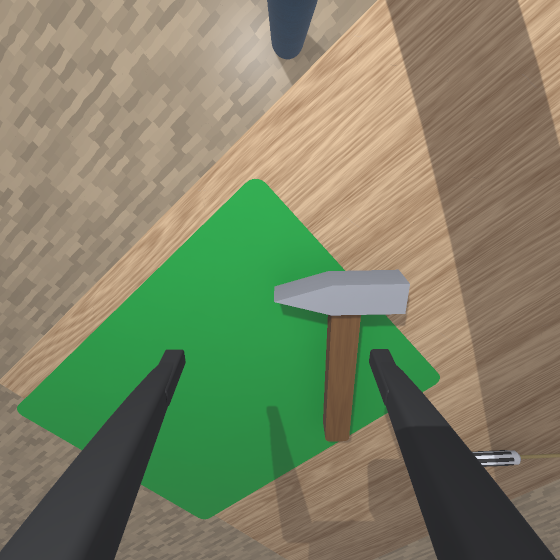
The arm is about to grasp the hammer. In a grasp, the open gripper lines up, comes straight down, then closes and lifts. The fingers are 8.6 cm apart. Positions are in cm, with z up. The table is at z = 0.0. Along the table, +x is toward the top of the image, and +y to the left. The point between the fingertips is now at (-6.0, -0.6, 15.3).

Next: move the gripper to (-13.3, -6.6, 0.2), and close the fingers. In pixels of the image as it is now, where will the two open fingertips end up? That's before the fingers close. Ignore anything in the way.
(295, 316) and (384, 316)

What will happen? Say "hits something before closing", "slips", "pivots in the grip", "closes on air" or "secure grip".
secure grip

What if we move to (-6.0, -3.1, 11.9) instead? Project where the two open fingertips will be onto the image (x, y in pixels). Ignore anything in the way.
(245, 317) and (400, 317)

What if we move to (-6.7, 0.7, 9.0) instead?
(190, 301) and (323, 301)
